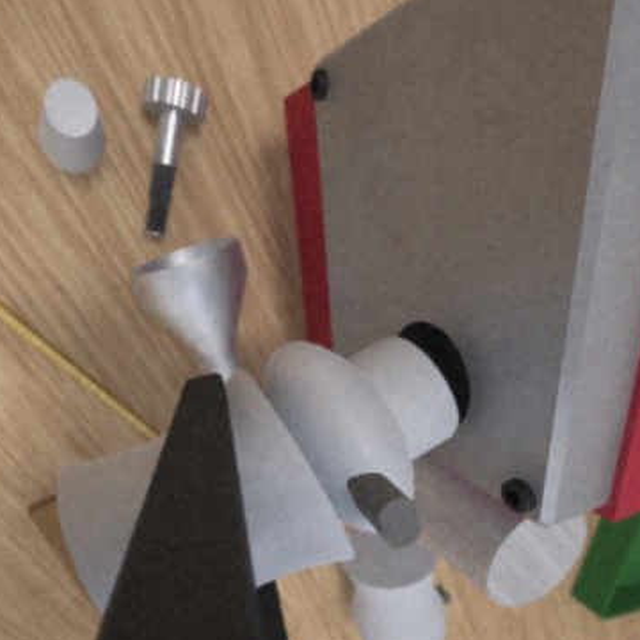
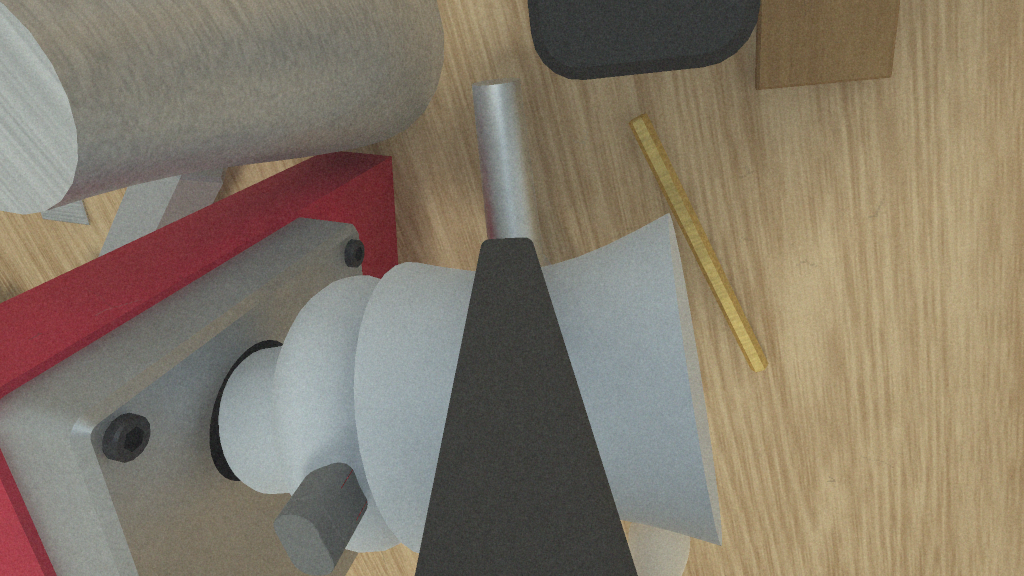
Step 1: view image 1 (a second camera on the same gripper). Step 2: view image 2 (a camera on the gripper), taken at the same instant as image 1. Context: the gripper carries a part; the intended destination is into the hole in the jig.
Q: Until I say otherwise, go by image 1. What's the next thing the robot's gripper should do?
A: Swing the part's rear end 14° toward the top of the picture and 11° to the near side, pivoting on its tip. Shift the part 1 mm toward the top of the picture and 2 mm to the far side. Then push it straight in.
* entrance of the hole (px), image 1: (426, 377)
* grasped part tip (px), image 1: (418, 385)
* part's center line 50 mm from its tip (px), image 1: (212, 506)
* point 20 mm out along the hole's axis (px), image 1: (344, 402)
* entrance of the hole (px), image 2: (258, 409)
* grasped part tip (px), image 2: (269, 419)
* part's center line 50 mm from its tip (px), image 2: (548, 388)
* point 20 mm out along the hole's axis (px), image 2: (362, 430)
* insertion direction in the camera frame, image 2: [-0.97, -0.14, 0.22]
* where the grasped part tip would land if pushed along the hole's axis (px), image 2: (251, 415)
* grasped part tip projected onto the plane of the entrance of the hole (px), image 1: (433, 381)
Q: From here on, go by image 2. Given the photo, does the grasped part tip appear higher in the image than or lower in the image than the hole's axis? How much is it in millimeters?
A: lower, 1 mm
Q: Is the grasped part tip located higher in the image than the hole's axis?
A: no
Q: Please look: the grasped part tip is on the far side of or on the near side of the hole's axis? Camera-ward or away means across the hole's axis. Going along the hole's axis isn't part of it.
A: near side
